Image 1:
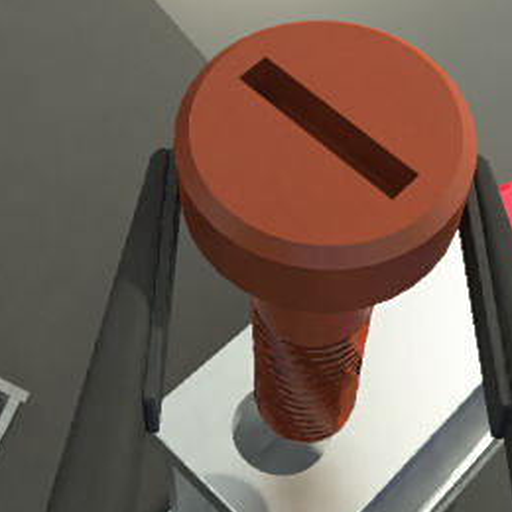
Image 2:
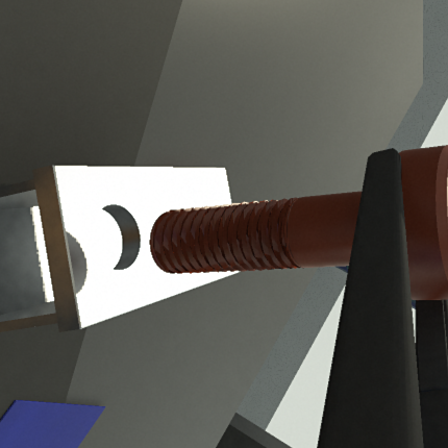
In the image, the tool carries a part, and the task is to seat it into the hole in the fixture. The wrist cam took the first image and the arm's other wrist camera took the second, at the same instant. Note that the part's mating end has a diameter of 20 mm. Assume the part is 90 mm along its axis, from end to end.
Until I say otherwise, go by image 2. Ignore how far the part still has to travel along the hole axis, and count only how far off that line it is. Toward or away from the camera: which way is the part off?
Away from the camera
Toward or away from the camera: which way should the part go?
Toward the camera
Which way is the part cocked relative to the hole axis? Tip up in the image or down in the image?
Up
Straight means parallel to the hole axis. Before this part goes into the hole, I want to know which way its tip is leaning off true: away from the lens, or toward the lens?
Away from the lens
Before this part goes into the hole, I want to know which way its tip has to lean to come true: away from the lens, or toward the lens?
Toward the lens
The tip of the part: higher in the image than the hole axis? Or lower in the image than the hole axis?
Lower
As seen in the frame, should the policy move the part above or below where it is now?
Above
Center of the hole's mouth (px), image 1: (281, 427)
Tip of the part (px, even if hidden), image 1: (304, 395)
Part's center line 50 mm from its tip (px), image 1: (314, 275)
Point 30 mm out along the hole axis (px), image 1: (284, 350)
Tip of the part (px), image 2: (171, 241)
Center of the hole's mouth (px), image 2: (117, 237)
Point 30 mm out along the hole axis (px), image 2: (202, 220)
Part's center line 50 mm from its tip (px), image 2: (318, 231)
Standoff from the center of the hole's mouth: 17.6 mm
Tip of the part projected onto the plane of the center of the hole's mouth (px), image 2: (123, 251)
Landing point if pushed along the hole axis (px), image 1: (301, 438)
